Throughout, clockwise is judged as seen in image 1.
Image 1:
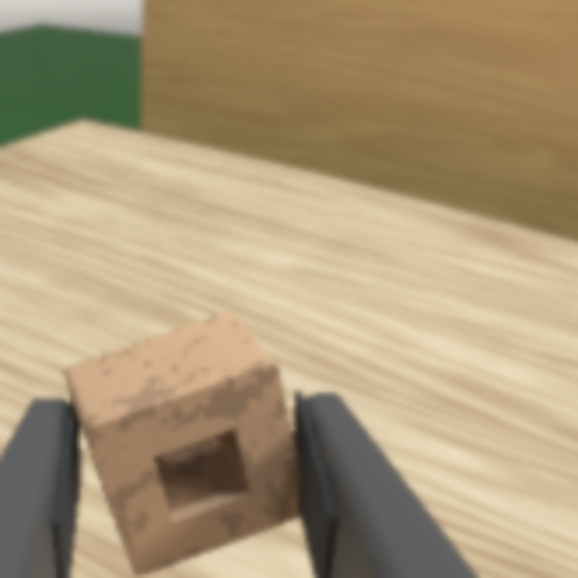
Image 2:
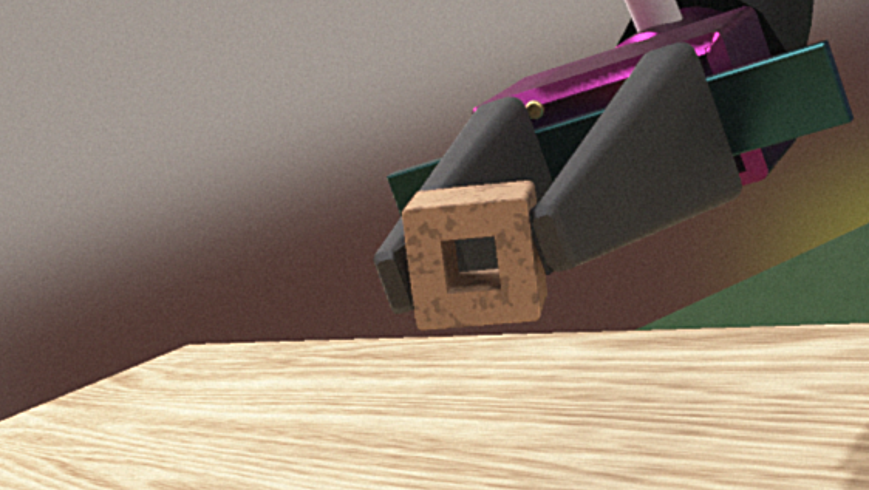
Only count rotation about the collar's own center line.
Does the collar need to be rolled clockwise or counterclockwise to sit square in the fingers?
Clockwise
